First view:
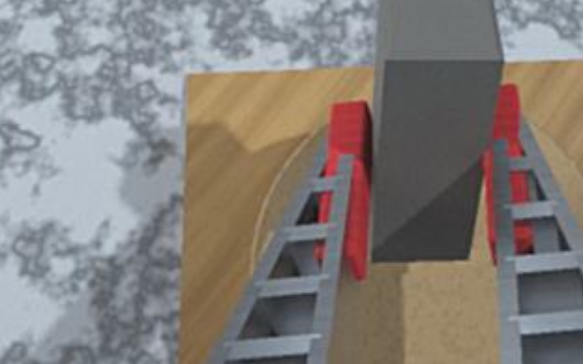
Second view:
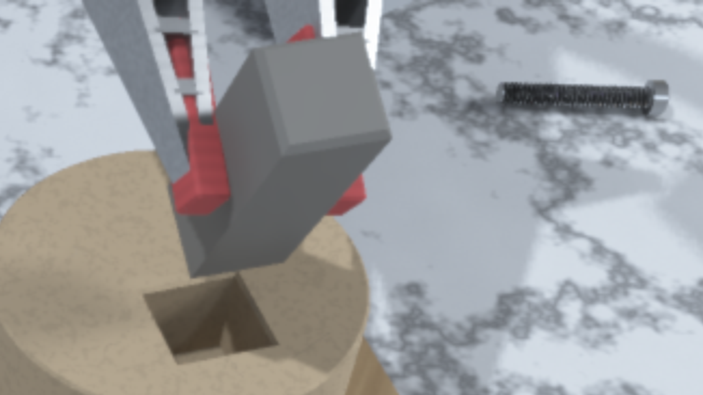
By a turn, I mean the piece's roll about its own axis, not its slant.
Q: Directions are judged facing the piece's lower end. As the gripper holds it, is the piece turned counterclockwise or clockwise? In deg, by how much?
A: 4 degrees clockwise
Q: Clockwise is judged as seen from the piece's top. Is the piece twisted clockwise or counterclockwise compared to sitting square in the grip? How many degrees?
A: 4 degrees counterclockwise
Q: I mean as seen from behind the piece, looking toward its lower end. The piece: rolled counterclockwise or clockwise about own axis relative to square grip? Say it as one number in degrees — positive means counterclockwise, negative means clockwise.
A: 4
